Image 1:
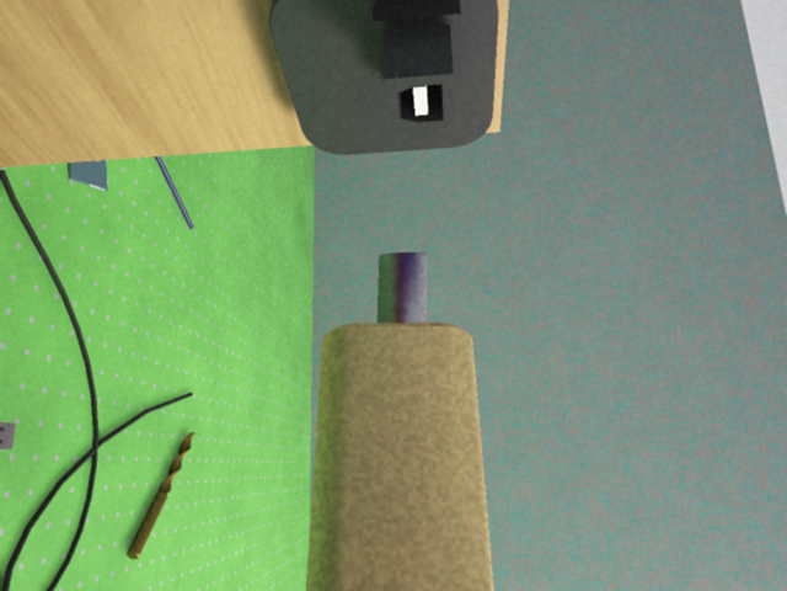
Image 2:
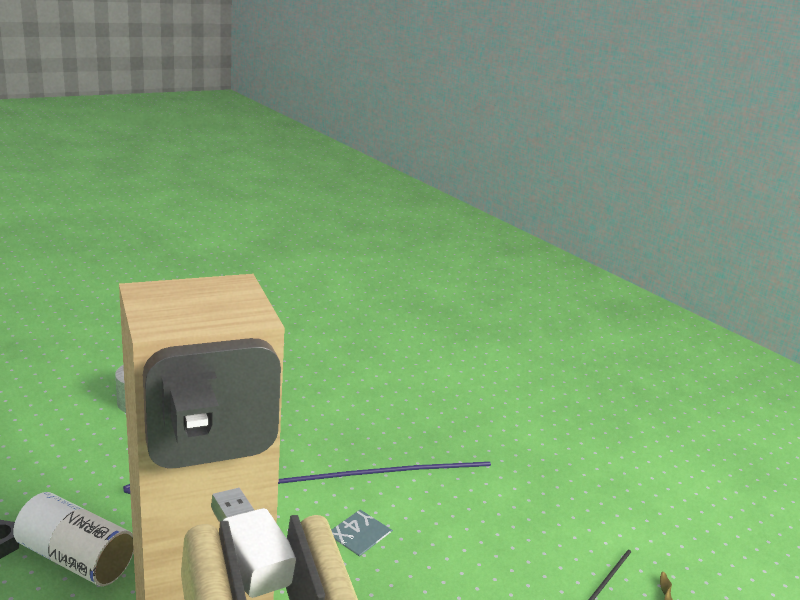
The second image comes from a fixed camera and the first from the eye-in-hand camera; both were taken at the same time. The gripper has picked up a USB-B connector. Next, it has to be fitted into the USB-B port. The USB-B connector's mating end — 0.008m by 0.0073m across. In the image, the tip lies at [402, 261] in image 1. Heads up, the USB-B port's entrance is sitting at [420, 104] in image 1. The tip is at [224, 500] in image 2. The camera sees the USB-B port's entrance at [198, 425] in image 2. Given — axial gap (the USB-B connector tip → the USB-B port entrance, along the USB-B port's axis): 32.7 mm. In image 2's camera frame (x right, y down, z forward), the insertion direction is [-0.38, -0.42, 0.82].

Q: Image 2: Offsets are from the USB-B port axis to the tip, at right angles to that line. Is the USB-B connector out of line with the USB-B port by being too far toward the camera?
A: No

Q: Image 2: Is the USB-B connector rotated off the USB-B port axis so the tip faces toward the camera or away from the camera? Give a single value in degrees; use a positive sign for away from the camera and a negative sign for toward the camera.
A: -5

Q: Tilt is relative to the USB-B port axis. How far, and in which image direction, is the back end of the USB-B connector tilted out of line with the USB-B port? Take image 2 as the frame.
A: 10° to the right

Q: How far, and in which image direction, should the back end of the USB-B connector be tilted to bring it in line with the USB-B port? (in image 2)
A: 10° to the left
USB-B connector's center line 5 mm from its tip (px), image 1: [402, 291]
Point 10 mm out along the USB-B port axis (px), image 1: [421, 145]
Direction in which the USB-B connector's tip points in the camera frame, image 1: [0.02, -0.95, 0.31]
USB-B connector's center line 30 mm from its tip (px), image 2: [270, 574]
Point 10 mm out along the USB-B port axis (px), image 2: [204, 443]
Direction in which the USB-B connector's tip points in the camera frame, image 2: [-0.55, -0.43, 0.72]
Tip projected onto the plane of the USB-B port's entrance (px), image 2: [203, 434]
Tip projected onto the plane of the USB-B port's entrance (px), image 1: [401, 112]
